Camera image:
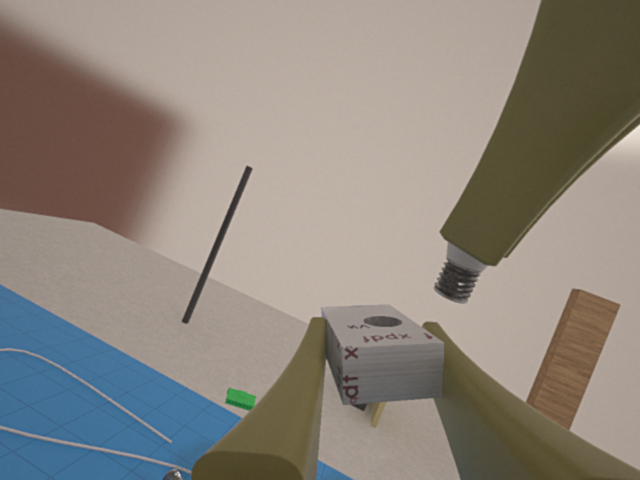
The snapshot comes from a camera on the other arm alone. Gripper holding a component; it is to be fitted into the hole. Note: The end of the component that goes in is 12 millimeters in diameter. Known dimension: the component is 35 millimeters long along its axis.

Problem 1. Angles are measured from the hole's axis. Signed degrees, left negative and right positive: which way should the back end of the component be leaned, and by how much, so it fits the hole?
-21°
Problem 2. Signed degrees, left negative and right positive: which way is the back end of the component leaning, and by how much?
+21°
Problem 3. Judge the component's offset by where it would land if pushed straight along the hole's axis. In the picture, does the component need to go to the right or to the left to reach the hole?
It needs to go to the left.
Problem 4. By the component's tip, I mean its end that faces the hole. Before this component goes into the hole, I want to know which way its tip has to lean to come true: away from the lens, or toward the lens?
Toward the lens
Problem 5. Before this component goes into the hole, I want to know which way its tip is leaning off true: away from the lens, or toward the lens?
Away from the lens
